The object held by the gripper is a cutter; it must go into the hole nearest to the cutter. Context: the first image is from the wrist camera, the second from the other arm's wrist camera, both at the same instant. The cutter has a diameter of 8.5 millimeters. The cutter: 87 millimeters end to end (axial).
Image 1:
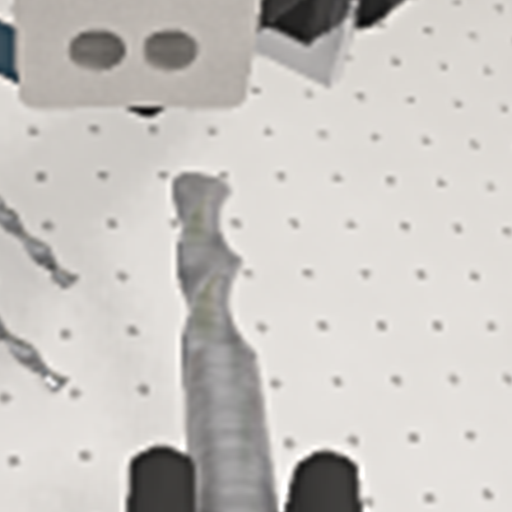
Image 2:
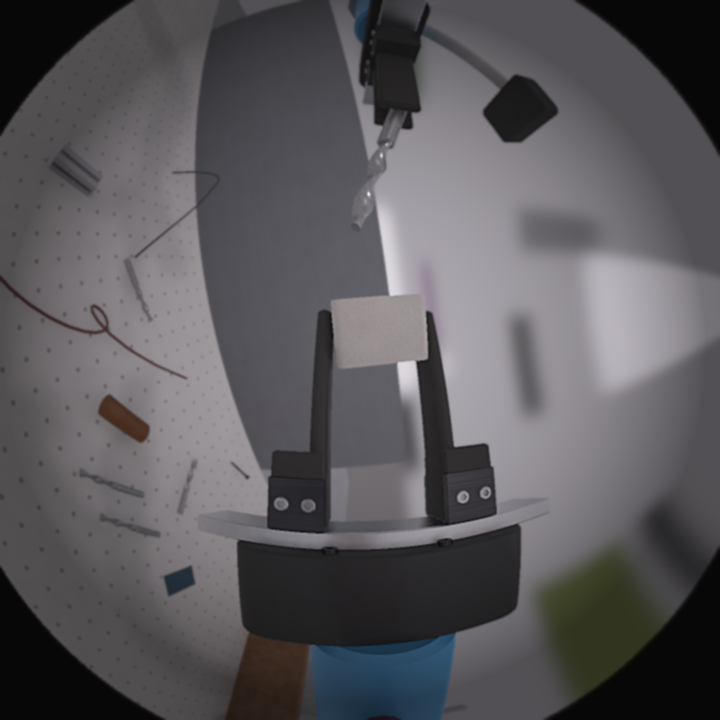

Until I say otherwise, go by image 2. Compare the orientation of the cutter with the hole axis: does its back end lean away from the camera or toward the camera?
away

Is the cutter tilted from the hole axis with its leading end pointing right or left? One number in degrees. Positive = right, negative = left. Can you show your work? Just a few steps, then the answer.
Leading end at (355, 227)
50 mm back along its center line: (386, 141)
If it were straight, that would be at (345, 133)
The difference has a component of 40.1 px right
At about 2.2 px/mm, that's 40.1 / 2.2 = 18.2 mm
Its back end leans asin(18.2 / 50) = 21° that way, so its leading end points left
Answer: -21

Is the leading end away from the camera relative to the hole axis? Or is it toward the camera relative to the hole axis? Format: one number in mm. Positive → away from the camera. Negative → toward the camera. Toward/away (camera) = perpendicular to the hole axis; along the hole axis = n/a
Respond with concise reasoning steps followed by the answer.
Image 2: leading end at (355, 227), hole at (362, 299)
Image 1: leading end at (202, 185), hole at (169, 51)
Let g be the gap along the axis, d the offset away from image 2's camera, and s the offset to the right in image 2
s ≈ -0.1 mm
In image 2 it looks 29.1 mm out along the axis: 1.0 g - 0.06 d = 29.1
In image 1 it looks 3.1 mm across the axis (right is positive): -0.97 d + 0.24 s = 3.1
Solving: g = 28.9 mm, d = -3.2 mm
Answer: -3.2
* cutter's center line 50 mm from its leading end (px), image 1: (222, 384)
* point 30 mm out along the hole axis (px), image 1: (180, 188)
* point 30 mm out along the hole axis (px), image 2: (355, 227)
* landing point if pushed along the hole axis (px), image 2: (362, 299)
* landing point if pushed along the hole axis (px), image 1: (190, 53)
